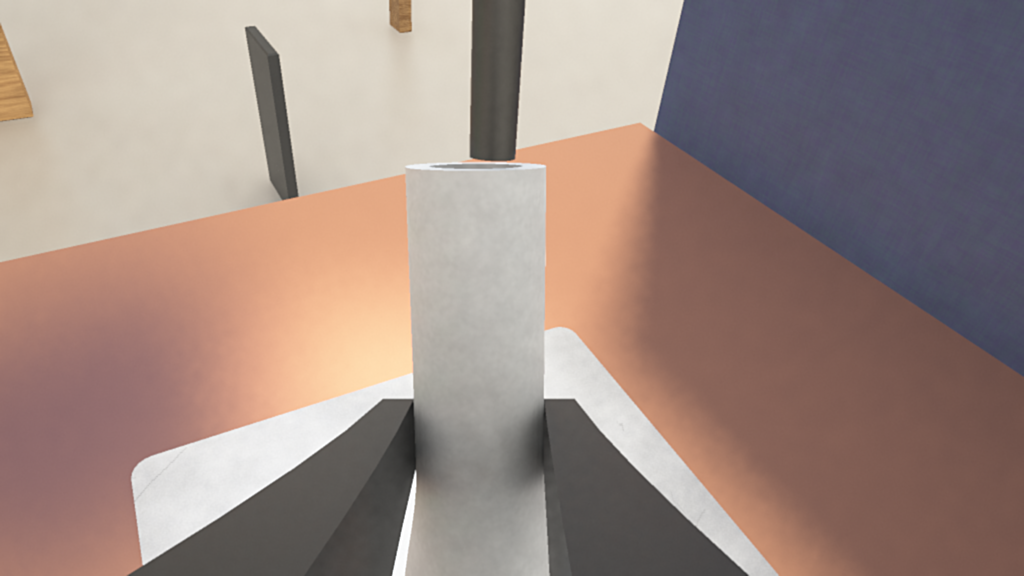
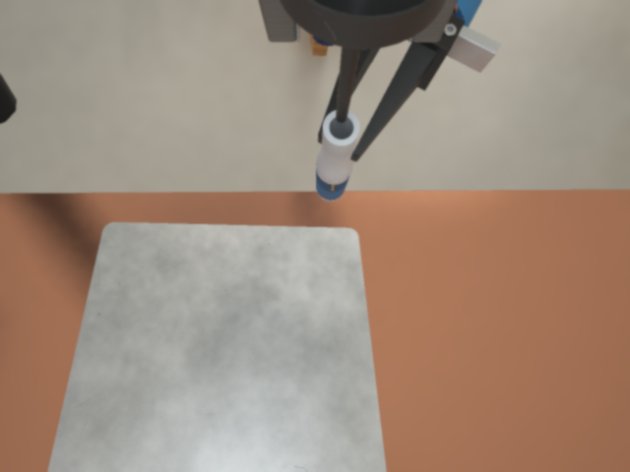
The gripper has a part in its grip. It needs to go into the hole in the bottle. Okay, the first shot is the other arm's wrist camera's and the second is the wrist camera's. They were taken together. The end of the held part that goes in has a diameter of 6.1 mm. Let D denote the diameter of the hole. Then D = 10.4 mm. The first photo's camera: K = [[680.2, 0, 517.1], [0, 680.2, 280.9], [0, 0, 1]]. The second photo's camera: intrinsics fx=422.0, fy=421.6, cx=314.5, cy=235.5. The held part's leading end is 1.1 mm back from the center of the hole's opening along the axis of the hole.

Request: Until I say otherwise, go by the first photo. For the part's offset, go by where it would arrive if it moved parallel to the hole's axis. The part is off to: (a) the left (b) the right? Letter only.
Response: b

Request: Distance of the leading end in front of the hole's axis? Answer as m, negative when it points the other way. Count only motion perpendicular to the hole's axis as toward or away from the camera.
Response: 0.004

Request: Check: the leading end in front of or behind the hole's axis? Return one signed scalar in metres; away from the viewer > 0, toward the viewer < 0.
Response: -0.004

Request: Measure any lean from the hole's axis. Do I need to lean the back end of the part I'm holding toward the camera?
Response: No.

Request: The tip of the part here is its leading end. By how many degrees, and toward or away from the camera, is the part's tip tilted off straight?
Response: 7 degrees, away from the camera.

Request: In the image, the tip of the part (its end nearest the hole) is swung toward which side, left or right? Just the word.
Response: left
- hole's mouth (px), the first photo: [476, 166]
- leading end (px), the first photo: [492, 157]
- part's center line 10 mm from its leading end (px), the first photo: [496, 58]
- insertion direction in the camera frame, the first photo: [0.00, 0.97, 0.22]
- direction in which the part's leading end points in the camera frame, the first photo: [-0.05, 0.94, 0.33]
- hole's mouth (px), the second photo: [341, 127]
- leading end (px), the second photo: [341, 117]
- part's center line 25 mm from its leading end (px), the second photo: [345, 84]
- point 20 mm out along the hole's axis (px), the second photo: [344, 109]
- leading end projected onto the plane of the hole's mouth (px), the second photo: [341, 118]
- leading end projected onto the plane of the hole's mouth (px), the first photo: [492, 167]

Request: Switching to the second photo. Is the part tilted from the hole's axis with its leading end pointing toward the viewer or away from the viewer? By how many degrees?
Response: 7° toward

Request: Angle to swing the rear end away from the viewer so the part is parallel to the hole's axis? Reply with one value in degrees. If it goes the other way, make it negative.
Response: -7
